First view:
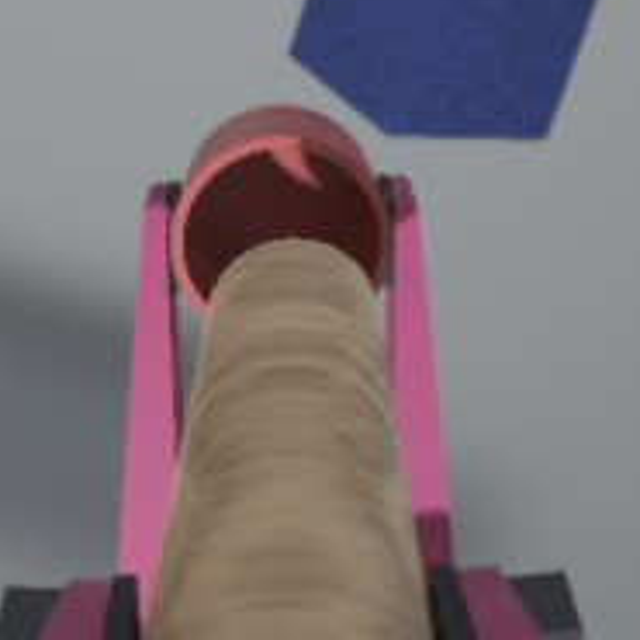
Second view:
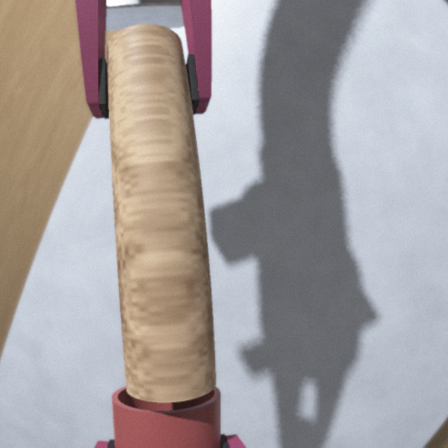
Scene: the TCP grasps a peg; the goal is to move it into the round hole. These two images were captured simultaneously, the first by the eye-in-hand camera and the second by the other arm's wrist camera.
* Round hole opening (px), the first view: (281, 244)
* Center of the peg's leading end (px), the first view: (293, 317)
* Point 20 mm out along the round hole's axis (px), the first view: (283, 278)
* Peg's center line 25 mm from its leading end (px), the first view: (292, 379)
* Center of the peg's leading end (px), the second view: (171, 385)
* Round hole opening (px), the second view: (166, 393)
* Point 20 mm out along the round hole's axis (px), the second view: (163, 337)
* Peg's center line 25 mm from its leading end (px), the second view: (166, 306)
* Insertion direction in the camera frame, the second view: [0.04, 0.98, -0.21]
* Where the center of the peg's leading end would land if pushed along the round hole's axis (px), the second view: (171, 404)
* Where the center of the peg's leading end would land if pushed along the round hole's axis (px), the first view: (292, 305)
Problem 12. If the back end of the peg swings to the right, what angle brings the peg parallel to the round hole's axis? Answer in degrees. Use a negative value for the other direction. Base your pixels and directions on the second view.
+1
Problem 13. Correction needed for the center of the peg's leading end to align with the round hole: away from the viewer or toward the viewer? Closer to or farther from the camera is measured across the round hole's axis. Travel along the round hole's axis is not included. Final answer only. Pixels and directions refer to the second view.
Away
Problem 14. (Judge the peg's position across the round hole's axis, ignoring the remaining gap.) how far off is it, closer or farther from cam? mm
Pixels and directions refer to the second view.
closer, 10.8 mm
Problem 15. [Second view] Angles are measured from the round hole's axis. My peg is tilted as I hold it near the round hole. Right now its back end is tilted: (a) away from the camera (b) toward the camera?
b
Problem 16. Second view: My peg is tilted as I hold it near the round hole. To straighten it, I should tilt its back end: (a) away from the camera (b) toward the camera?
a
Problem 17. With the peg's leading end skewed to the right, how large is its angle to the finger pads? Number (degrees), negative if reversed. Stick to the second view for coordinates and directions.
+2
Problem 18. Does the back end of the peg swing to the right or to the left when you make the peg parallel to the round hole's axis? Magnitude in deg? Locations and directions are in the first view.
2° right
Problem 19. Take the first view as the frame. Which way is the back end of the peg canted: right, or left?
It's canted left.
